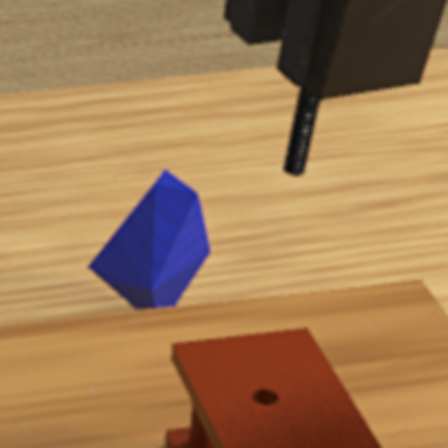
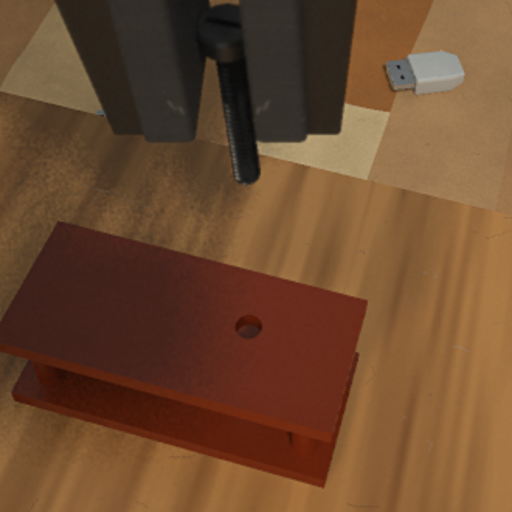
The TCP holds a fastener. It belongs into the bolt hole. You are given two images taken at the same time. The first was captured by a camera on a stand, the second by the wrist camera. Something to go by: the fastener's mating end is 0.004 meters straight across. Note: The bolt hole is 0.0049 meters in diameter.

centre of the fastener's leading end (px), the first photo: (293, 171)
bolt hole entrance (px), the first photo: (264, 397)
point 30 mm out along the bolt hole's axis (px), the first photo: (280, 251)
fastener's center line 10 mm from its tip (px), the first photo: (305, 117)
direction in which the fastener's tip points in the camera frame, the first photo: [-0.12, 0.80, 0.59]
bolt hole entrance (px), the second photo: (248, 326)
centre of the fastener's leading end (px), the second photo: (247, 174)
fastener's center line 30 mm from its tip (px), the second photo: (226, 31)
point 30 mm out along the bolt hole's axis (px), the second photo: (248, 230)
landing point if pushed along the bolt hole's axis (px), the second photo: (248, 330)
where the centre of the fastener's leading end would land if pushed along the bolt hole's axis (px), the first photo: (268, 395)

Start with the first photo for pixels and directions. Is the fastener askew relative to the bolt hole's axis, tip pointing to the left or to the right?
left

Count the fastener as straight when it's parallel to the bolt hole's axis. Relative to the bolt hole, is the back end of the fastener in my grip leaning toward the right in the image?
Yes

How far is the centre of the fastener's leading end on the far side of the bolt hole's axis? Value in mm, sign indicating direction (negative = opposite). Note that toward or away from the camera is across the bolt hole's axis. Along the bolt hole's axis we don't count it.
0.5

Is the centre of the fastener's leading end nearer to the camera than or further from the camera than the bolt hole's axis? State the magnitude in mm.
further, 0.5 mm

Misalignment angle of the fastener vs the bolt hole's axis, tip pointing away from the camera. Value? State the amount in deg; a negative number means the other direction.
2
